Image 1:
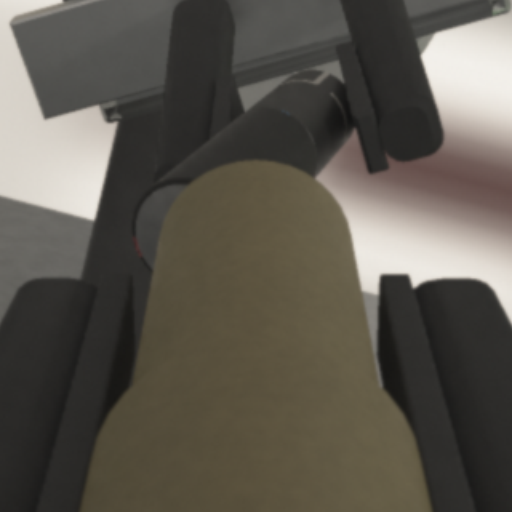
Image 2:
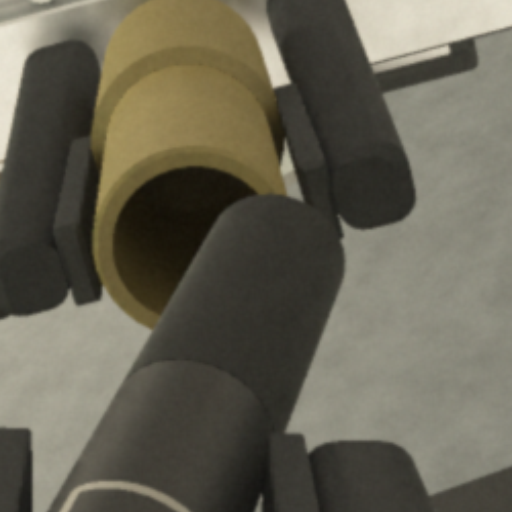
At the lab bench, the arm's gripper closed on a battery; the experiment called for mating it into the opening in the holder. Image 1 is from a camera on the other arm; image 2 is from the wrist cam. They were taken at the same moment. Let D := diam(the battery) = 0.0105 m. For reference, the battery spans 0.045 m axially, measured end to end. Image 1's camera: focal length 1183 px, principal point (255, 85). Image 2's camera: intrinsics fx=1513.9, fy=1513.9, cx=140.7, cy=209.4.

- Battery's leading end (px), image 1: (185, 236)
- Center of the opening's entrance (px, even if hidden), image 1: (255, 249)
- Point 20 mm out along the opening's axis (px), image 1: (255, 162)
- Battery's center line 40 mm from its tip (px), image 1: (306, 119)
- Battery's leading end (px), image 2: (277, 255)
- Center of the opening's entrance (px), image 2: (194, 245)
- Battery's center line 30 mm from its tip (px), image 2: (168, 482)
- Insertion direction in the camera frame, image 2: [0.01, -0.30, 0.95]
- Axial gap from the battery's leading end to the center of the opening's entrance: 4.4 mm
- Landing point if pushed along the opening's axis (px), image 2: (273, 236)
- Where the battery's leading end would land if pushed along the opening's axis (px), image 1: (182, 258)
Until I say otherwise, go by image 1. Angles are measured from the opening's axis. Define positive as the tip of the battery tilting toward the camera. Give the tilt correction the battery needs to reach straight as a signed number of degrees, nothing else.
-2
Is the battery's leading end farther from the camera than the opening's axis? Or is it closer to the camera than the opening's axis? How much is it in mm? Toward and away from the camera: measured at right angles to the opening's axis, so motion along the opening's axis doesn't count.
Farther, 1.3 mm
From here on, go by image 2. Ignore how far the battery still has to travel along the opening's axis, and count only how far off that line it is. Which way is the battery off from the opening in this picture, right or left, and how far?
Right, 6.1 mm
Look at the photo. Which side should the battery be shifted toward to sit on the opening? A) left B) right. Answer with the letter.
A
